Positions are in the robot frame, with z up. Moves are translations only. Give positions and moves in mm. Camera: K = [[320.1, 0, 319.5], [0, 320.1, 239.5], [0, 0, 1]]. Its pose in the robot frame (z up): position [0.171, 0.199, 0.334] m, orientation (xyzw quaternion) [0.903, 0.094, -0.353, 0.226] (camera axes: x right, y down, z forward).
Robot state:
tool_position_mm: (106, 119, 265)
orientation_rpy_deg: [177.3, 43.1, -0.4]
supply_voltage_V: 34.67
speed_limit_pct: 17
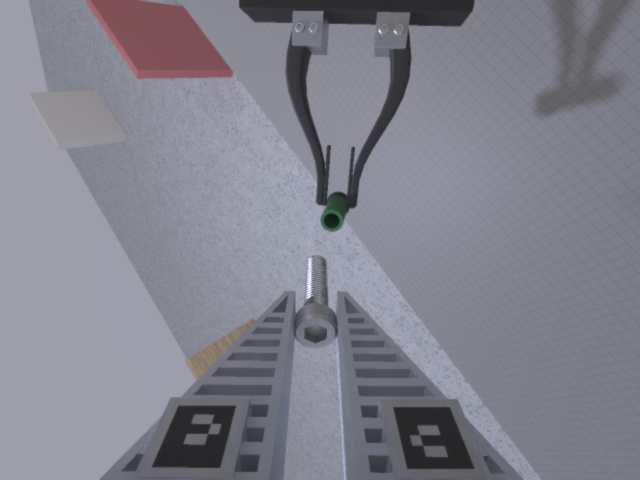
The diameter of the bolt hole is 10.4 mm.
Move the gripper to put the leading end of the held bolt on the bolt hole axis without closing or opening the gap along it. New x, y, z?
(106, 121, 265)

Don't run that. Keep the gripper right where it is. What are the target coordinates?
(106, 119, 265)

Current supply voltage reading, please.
34.67 V
